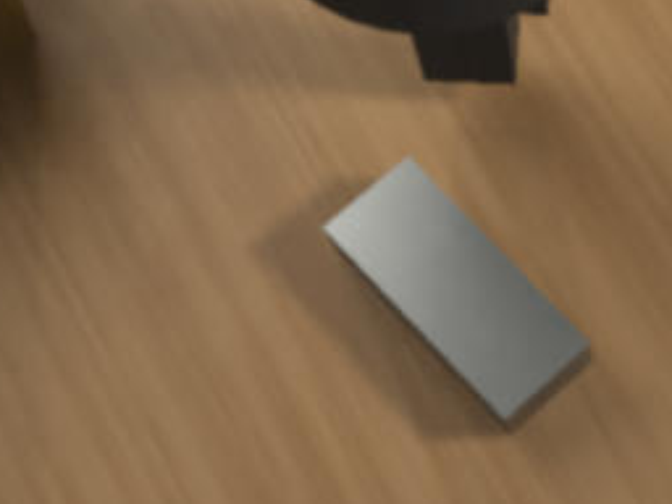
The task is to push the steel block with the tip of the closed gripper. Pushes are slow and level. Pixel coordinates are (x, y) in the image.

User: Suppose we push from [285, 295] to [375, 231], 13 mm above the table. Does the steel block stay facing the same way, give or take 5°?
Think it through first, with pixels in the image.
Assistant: In the image, it goes mostly right.
The center of mass is at [459, 295]. Projected to the push's height, it's at [457, 291].
The push's line passes above the center of mass.
Pushing right, above the center of mass, turns it clockwise.
Answer: No.
